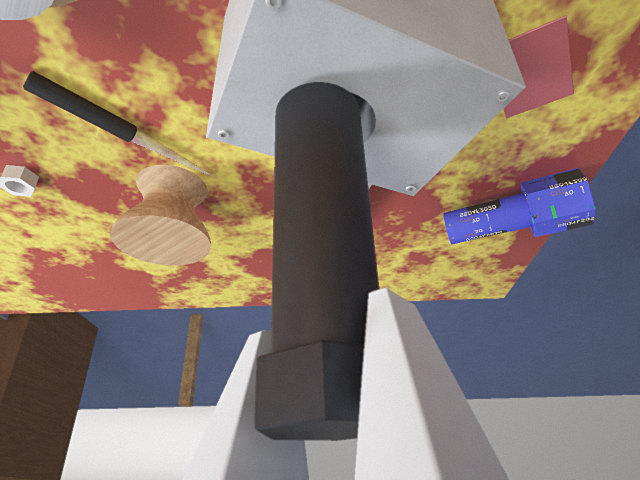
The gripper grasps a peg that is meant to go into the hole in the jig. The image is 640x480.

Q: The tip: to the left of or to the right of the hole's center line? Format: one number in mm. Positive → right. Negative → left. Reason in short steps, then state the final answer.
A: Tip at [317, 115], hole at [333, 124]
Gap along the axis ≈ 2.7 mm
Pushed straight in, it lands at [317, 110]
Its miss has a component of 14.8 px left
Scale that way ≈ 2.81 px/mm
Offset = 14.8 / 2.81 = 5.3 mm
So: -5.3
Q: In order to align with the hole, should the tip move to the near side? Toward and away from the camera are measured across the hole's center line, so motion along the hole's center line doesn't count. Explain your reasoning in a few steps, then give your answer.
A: Tip at [317, 115], hole at [333, 124]
Gap along the axis ≈ 2.7 mm
Pushed straight in, it lands at [317, 110]
Its miss has a component of 14.6 px to the near side
Scale that way ≈ 2.11 px/mm
Offset = 14.6 / 2.11 = 6.9 mm
So: No
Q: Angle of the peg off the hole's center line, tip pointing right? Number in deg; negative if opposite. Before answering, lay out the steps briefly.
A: Tip at [317, 115]
50 mm back along its center line: [323, 240]
If it were straight, that would be at [320, 238]
The difference has a component of 2.8 px right
At about 3.44 px/mm, that's 2.8 / 3.44 = 0.8 mm
Its tail end leans asin(0.8 / 50) = 1° that way, so its tip points left
So: -1
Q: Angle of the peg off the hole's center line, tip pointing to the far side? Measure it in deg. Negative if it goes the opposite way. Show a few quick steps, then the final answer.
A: Tip at [317, 115]
50 mm back along its center line: [323, 240]
If it were straight, that would be at [320, 238]
The difference has a component of 2.5 px to the far side
At about 1.8 px/mm, that's 2.5 / 1.8 = 1.4 mm
Its tail end leans asin(1.4 / 50) = 2° that way, so its tip points to the near side
So: -2
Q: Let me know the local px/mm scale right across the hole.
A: 2.8
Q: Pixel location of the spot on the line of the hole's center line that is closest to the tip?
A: [333, 129]
